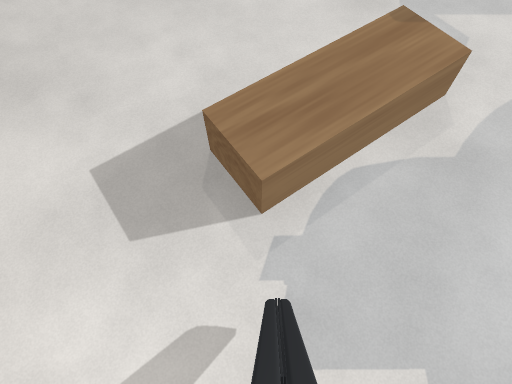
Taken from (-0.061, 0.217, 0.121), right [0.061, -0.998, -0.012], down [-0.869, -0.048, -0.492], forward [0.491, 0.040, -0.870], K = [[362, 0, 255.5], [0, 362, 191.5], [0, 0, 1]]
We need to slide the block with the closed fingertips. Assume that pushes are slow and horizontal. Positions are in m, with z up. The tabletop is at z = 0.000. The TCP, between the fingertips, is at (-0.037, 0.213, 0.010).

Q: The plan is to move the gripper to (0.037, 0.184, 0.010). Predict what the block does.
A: It slides along with almost no turn.

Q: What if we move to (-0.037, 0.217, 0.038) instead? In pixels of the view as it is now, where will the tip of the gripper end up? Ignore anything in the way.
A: (267, 277)

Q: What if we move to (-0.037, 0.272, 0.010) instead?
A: (87, 293)

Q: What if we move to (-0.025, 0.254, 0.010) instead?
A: (151, 259)

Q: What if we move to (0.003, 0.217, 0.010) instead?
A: (269, 188)

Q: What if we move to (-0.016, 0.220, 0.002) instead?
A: (259, 247)
